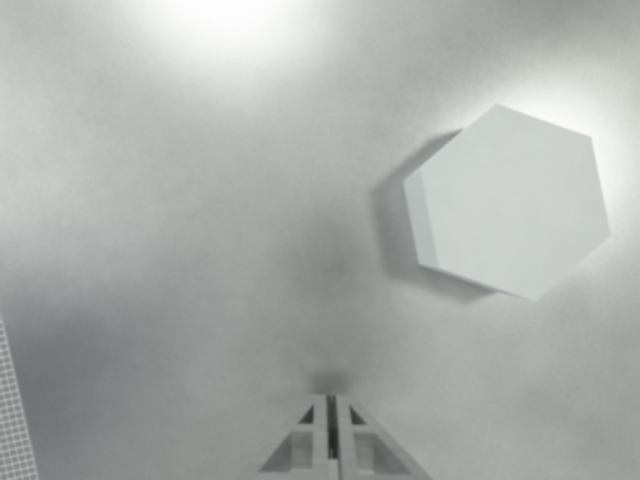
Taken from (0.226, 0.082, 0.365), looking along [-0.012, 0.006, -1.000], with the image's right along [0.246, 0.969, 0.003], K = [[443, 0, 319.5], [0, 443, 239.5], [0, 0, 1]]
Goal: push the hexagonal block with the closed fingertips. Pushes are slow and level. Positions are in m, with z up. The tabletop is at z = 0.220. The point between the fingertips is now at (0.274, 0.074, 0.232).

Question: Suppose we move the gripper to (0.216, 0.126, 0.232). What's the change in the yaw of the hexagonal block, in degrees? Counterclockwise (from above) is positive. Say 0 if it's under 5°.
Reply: -29

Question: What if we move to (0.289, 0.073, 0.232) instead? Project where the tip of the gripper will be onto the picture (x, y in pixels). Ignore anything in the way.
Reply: (341, 459)
